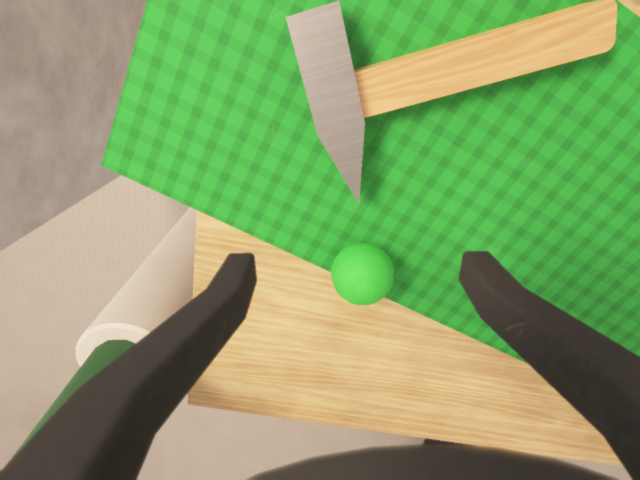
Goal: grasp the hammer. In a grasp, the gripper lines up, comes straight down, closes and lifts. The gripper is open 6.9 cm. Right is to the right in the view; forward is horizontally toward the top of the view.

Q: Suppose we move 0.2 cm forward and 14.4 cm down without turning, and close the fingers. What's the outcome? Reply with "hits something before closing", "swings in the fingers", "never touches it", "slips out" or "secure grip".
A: swings in the fingers
